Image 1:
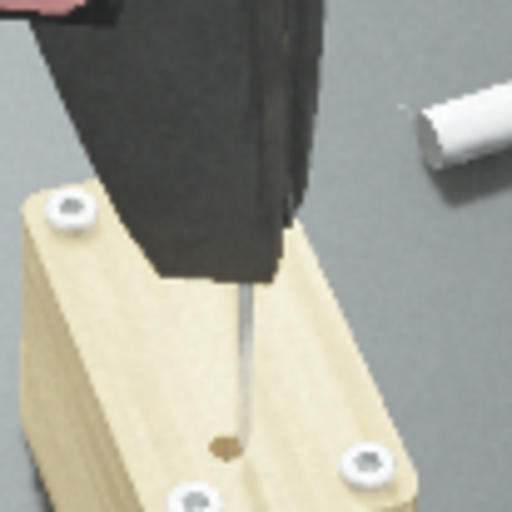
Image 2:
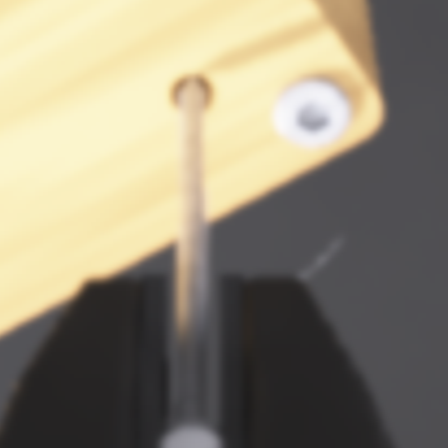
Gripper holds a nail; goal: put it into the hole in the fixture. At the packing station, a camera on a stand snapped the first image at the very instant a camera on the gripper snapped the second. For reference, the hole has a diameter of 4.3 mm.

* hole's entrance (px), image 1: (227, 447)
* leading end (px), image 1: (244, 450)
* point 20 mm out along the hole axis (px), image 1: (233, 332)
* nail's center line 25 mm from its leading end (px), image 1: (245, 304)
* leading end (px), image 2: (192, 76)
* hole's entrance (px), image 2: (192, 94)
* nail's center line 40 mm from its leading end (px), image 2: (192, 352)
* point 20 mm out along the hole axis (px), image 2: (191, 214)
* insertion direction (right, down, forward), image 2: [0.00, -0.47, 0.88]
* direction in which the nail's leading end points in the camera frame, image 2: [-0.01, -0.50, 0.87]
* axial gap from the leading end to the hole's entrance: 0.2 mm
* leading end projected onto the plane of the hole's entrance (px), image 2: (193, 75)
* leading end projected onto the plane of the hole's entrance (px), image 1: (244, 451)
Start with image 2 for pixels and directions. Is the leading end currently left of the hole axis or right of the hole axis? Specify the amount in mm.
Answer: 0.0 mm
